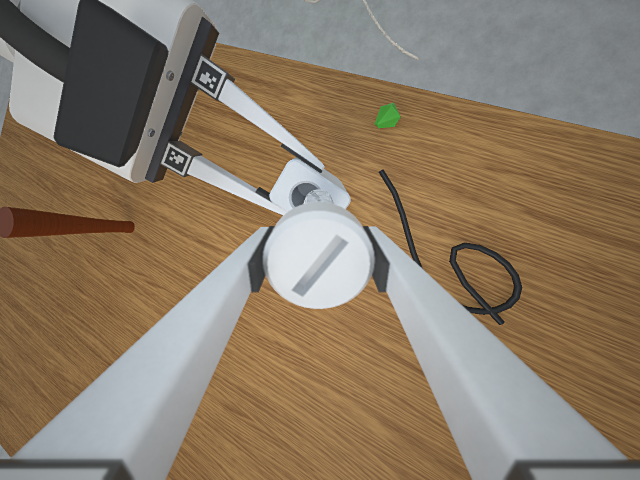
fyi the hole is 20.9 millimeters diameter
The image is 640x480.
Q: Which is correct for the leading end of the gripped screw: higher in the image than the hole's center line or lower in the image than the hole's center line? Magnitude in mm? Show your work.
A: Tip at (318, 203), hole at (306, 198)
Gap along the axis ≈ 2.2 mm
Pushed straight in, it lands at (318, 202)
Its miss has a component of 3.9 px down in the image
Scale that way ≈ 1.41 px/mm
Offset = 3.9 / 1.41 = 2.8 mm
Final answer: 2.8 mm lower
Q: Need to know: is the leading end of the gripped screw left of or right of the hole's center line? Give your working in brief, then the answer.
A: Tip at (318, 203), hole at (306, 198)
Gap along the axis ≈ 2.2 mm
Pushed straight in, it lands at (318, 202)
Its miss has a component of 12.5 px right
Scale that way ≈ 1.43 px/mm
Offset = 12.5 / 1.43 = 8.7 mm
Final answer: Right
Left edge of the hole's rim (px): (291, 198)
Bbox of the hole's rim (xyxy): [291, 183, 320, 212]
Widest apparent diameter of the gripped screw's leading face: 26 px
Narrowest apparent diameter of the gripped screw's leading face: 25 px
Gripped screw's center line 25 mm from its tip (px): (318, 213)
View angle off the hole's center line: 13°
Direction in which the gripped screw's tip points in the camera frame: [0.00, -0.38, 0.92]
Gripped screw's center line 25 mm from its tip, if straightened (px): (318, 213)
